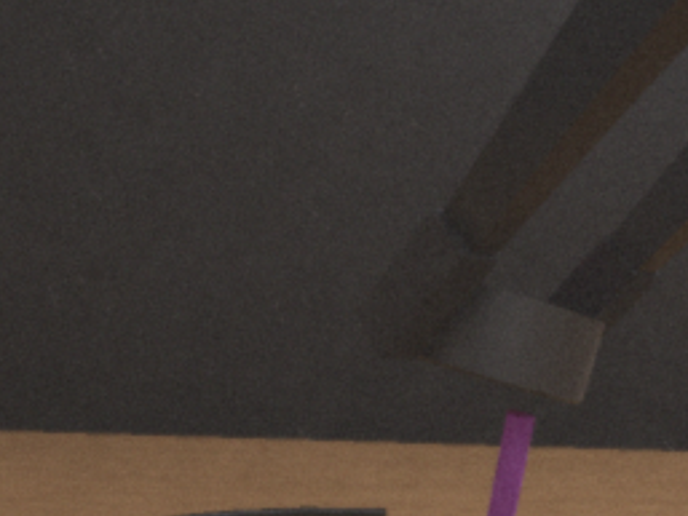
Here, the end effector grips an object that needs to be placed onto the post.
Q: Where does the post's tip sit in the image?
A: [521, 414]
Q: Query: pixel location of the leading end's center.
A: [482, 374]
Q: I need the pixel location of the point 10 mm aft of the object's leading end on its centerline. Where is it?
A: [496, 325]
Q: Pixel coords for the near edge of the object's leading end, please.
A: [480, 379]
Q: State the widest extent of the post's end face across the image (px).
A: 28
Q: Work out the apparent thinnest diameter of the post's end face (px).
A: 6
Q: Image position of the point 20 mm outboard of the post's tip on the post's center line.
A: [541, 314]
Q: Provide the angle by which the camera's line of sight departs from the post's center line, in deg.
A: 78
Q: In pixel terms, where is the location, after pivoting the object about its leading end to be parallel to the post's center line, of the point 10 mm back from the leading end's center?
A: [491, 324]
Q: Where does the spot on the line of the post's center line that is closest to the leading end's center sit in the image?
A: [527, 382]
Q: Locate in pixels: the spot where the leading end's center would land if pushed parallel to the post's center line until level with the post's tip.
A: [475, 407]
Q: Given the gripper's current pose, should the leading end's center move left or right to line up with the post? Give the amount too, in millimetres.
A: 9 mm right
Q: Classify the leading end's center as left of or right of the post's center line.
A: left
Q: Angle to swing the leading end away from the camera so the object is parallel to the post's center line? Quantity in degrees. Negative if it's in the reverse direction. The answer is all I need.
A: 8
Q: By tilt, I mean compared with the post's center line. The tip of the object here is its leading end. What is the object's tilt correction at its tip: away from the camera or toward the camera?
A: The tip needs 8° away from the camera.
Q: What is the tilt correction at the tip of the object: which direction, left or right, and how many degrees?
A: Right, 5°
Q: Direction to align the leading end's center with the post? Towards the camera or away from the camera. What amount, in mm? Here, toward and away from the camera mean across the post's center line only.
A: Can't tell exactly from this view: somewhere between 4 mm towards and 8 mm away. A closer look or another angle would help.
